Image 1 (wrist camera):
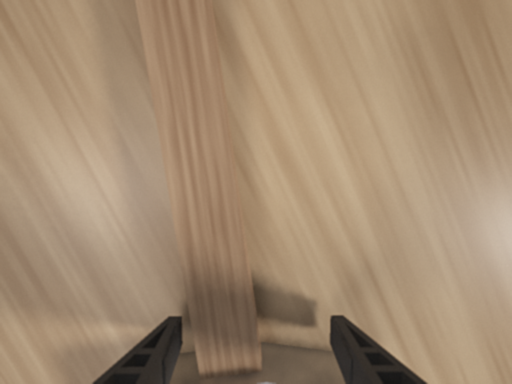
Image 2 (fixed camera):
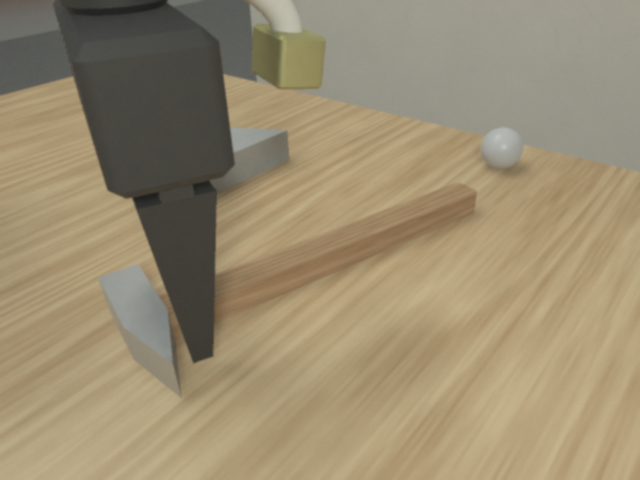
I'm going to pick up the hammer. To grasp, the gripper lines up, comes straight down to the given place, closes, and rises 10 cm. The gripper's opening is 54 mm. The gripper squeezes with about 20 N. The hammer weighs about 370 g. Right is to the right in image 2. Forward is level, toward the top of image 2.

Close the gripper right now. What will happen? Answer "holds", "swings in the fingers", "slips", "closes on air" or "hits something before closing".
holds
